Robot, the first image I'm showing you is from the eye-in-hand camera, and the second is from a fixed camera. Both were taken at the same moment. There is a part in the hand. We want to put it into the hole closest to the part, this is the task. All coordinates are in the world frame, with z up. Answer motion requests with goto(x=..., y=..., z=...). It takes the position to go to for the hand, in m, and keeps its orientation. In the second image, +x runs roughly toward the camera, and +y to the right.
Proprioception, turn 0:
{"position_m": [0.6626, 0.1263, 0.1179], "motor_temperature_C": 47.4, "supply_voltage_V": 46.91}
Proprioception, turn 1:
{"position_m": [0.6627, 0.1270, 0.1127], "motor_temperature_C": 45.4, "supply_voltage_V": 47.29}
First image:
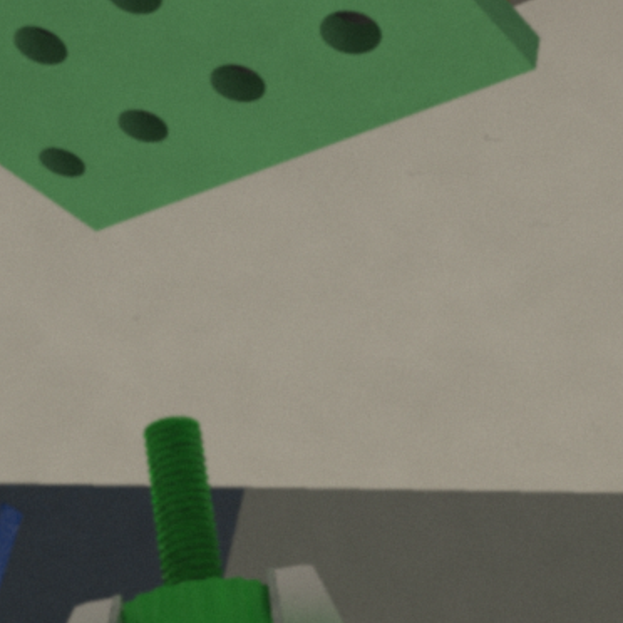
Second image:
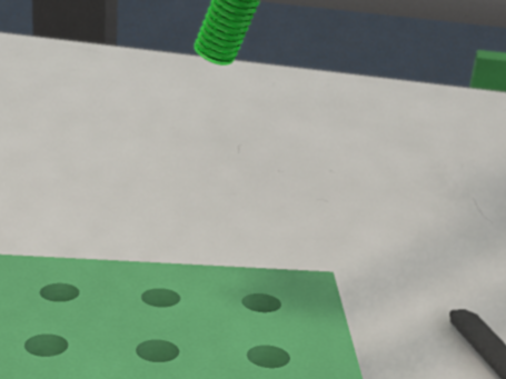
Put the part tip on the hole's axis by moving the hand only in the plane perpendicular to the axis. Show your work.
Now at [0.6627, 0.1270, 0.1127]
Move by [0.0006, -0.0076, 0.0000]
x: 0.6627 + 0.0006 = 0.6633
y: 0.1270 - 0.0076 = 0.1194
z: 0.1127 + 0.0000 = 0.1127
Answer: goto(x=0.6633, y=0.1194, z=0.1127)

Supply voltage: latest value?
47.29 V

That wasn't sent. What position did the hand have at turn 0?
[0.6626, 0.1263, 0.1179]
